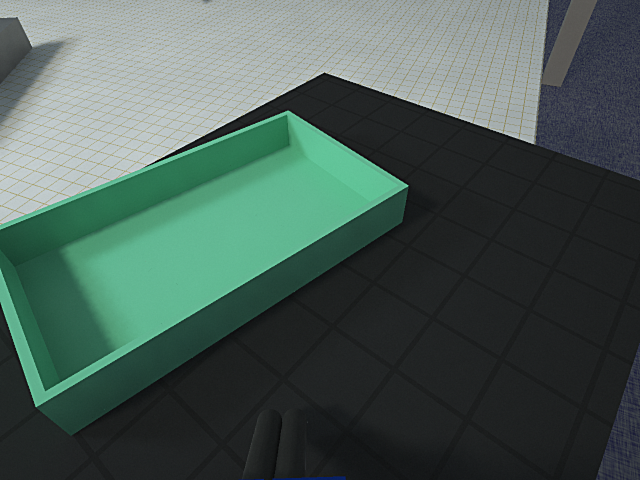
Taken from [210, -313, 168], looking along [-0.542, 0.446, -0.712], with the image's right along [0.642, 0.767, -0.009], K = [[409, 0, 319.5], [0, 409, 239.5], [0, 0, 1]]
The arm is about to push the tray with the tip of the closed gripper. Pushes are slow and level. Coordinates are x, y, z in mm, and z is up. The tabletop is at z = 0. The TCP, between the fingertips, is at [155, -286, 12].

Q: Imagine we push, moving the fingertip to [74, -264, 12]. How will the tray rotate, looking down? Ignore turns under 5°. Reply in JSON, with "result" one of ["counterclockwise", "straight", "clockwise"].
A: {"result": "straight"}

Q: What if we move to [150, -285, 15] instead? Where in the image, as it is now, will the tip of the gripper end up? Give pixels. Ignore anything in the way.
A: [276, 404]

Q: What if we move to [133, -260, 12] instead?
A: [301, 340]
